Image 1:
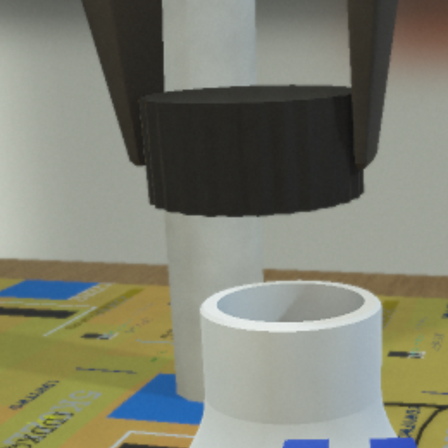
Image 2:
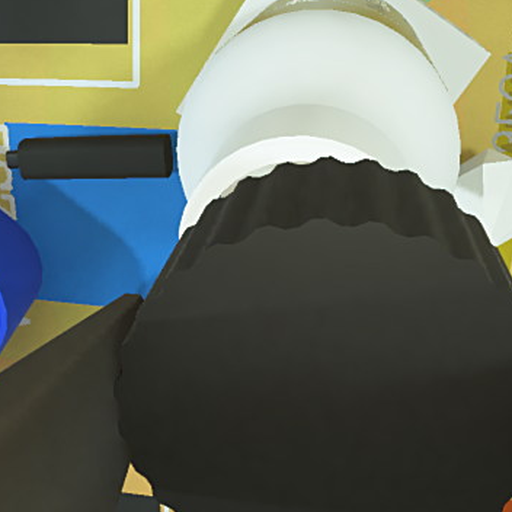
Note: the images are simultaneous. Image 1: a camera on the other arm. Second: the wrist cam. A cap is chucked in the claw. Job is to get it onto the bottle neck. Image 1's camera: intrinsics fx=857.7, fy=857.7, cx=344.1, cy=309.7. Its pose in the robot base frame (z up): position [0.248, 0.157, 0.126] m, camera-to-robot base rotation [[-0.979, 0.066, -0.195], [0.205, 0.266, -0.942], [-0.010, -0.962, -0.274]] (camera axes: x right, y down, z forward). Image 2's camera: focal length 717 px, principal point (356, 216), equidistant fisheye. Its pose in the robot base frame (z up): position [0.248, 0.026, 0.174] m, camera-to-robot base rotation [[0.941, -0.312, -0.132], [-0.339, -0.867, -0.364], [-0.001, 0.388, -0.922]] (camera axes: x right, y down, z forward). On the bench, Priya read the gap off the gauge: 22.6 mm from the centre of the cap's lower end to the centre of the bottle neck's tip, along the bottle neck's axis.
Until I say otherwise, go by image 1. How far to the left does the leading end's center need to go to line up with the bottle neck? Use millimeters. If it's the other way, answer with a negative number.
-6.1
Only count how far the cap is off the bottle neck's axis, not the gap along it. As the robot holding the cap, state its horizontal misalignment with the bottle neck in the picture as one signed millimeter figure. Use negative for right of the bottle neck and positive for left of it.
+6.1 mm
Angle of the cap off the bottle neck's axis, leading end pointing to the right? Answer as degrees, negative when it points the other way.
1
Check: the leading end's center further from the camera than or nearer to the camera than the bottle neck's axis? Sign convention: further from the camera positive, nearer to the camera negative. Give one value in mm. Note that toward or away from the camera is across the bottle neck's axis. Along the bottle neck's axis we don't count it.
-0.4
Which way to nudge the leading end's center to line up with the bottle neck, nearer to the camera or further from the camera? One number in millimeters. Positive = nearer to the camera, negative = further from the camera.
-0.4
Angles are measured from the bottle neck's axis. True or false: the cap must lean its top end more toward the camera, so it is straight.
False
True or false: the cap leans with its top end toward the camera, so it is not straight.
True
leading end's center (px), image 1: (257, 194)
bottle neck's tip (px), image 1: (291, 301)
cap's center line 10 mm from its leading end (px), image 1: (254, 143)
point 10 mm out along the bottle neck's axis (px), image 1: (289, 254)
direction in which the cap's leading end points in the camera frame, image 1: [0.03, 0.95, 0.32]
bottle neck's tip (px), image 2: (300, 259)
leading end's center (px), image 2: (336, 330)
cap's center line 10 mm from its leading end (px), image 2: (334, 375)
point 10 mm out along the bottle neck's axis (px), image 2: (295, 291)
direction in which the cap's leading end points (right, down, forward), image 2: [-0.01, -0.34, 0.94]
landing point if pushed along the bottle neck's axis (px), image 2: (340, 249)
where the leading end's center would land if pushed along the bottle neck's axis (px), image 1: (261, 302)
